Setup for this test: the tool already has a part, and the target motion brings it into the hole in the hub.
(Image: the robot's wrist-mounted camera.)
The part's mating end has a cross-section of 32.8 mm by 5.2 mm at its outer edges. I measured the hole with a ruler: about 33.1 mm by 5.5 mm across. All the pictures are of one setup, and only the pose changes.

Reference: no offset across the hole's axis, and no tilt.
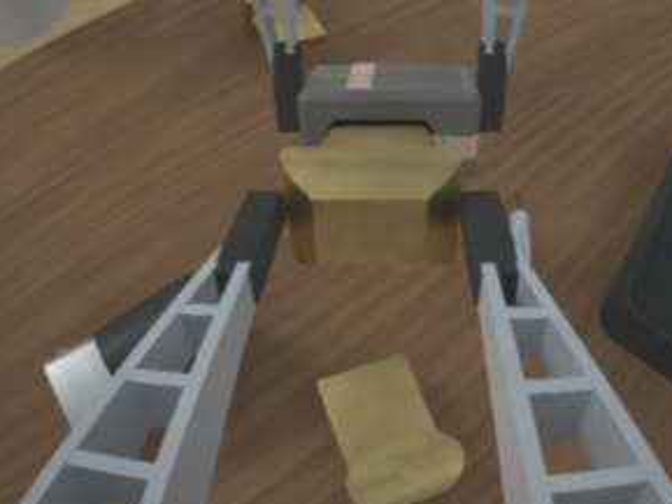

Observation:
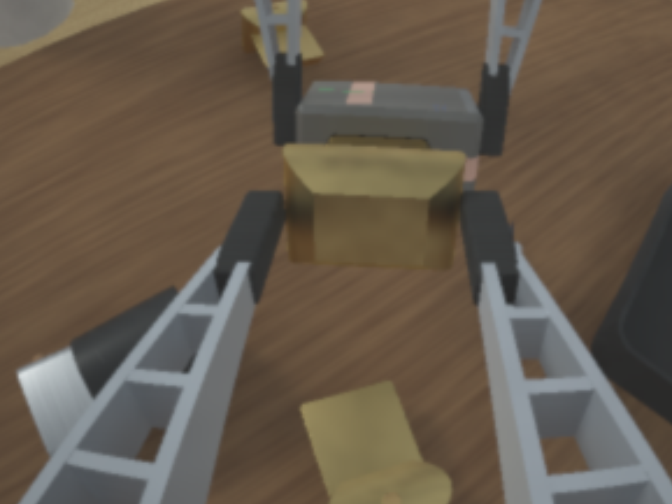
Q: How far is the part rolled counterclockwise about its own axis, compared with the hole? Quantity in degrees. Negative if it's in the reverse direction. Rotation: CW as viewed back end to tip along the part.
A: 0
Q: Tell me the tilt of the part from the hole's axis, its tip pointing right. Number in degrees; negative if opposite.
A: 0
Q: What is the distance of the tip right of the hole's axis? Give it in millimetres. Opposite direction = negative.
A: 0.0
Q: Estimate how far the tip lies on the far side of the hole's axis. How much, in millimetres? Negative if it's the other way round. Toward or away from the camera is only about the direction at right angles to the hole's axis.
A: 0.0
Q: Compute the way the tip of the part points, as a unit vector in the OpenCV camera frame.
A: [-0.01, -0.48, 0.88]
